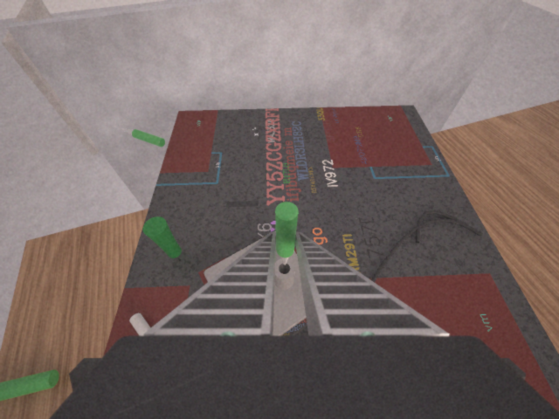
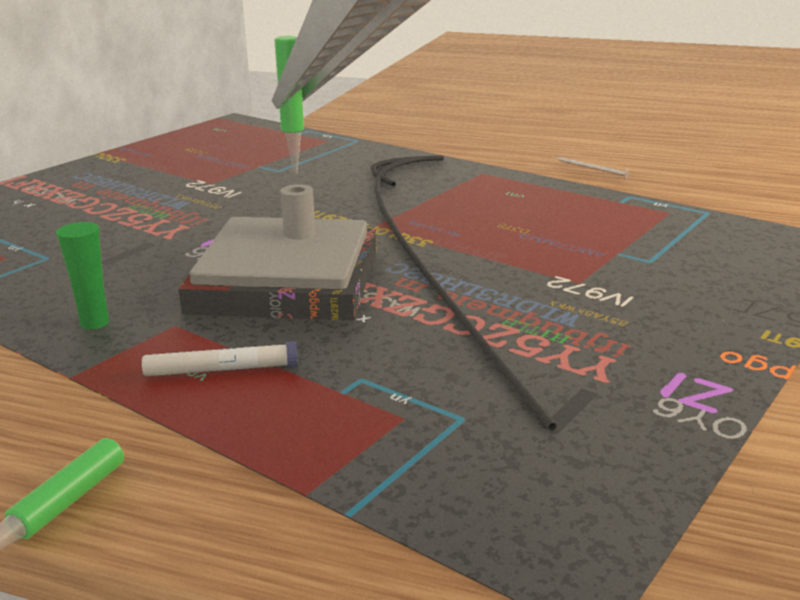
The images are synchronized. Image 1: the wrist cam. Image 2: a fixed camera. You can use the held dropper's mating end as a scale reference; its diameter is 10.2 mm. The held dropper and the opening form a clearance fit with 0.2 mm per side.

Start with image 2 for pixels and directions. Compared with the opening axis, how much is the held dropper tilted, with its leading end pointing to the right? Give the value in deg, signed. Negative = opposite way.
0
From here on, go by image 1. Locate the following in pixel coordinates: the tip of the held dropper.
[284, 264]
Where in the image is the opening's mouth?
[284, 268]
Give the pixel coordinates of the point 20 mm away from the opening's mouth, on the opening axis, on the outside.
[284, 259]
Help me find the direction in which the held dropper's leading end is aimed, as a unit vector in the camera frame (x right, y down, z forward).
[0.00, 0.57, 0.82]
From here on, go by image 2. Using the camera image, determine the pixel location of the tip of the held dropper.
[295, 173]
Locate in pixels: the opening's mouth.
[296, 189]
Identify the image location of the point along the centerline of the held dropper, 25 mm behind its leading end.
[292, 134]
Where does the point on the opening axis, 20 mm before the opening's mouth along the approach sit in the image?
[294, 159]
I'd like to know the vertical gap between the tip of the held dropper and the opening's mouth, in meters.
0.0107
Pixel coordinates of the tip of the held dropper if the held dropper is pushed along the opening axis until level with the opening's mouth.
[296, 189]
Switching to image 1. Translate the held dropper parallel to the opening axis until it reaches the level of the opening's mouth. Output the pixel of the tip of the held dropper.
[284, 268]
